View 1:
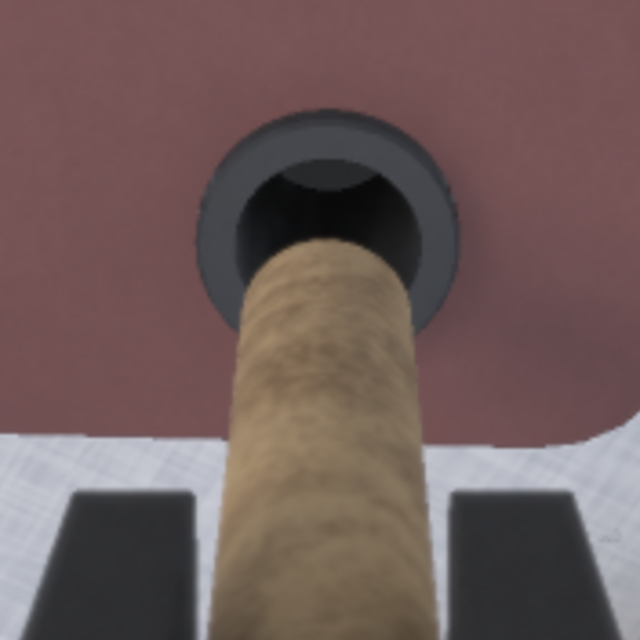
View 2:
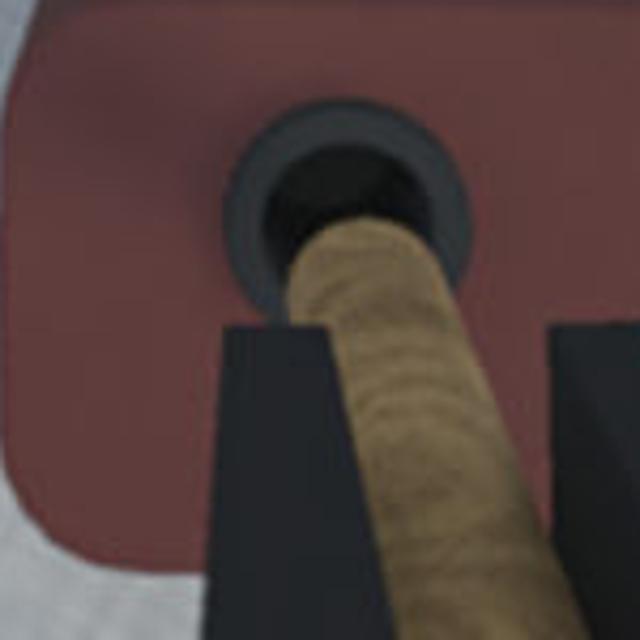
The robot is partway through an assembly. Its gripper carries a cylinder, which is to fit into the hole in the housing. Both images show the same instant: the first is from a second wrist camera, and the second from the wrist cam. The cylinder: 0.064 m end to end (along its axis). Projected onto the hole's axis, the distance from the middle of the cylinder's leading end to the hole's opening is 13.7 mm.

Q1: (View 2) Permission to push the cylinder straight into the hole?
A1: Yes. It's lined up and straight, so push it straight in.
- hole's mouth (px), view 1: (327, 246)
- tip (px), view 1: (326, 319)
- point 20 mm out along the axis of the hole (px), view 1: (327, 372)
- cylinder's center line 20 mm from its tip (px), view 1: (325, 474)
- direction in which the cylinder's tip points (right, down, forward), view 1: [0.00, -0.20, 0.98]
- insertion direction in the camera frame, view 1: [0.00, -0.20, 0.98]
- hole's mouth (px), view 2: (348, 230)
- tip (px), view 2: (366, 298)
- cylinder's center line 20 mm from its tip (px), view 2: (398, 408)
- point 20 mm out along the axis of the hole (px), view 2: (374, 320)
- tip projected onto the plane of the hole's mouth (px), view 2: (349, 238)
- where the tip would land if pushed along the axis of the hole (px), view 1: (326, 238)
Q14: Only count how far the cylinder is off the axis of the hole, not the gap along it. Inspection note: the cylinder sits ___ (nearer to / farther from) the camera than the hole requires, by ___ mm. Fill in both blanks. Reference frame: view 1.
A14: Nearer to, 1 mm
